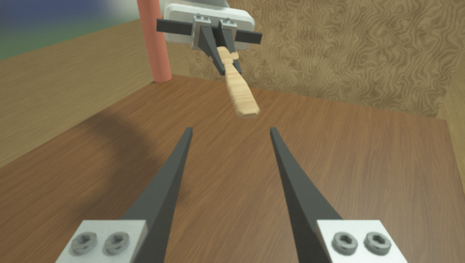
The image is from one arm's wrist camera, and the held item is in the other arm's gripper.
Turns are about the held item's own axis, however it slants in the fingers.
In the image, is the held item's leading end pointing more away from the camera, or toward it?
toward
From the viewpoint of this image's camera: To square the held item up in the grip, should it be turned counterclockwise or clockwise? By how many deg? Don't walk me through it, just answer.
clockwise, 13.6°
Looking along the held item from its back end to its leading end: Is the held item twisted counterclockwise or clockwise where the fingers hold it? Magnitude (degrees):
clockwise, 13.6°
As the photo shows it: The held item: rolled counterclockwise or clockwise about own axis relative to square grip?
counterclockwise
